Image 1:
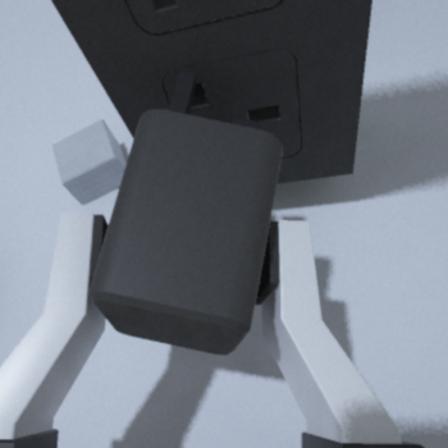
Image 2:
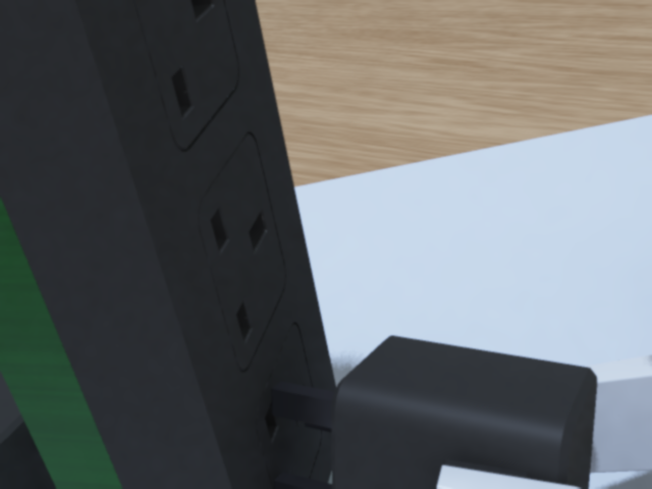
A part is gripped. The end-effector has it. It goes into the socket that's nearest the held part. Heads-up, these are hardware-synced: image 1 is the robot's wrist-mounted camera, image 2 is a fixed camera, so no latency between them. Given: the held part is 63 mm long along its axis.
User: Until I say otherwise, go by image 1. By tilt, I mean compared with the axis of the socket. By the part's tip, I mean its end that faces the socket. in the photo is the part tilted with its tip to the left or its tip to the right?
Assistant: right
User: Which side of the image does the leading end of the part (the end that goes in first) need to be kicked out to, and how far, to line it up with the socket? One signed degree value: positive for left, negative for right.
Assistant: 10°
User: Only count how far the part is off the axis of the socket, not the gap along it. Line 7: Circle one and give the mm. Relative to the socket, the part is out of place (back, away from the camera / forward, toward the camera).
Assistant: Forward, toward the camera, 4.0 mm
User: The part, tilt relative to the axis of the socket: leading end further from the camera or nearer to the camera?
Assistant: Nearer
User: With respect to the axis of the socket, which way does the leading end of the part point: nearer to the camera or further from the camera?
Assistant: Nearer
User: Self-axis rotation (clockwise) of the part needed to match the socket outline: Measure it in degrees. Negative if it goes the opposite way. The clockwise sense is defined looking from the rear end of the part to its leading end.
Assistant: -18
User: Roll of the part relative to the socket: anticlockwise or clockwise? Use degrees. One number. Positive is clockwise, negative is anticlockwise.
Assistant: 18
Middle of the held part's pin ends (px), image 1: [220, 117]
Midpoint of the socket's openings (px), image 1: [238, 119]
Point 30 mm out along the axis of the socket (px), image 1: [238, 208]
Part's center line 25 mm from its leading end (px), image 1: [202, 195]
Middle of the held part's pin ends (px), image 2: [296, 425]
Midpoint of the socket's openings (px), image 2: [292, 427]
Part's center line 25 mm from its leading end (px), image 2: [398, 447]
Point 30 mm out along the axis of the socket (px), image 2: [417, 433]
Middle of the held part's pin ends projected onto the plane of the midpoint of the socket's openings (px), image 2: [283, 424]
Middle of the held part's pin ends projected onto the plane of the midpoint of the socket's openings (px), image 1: [220, 109]
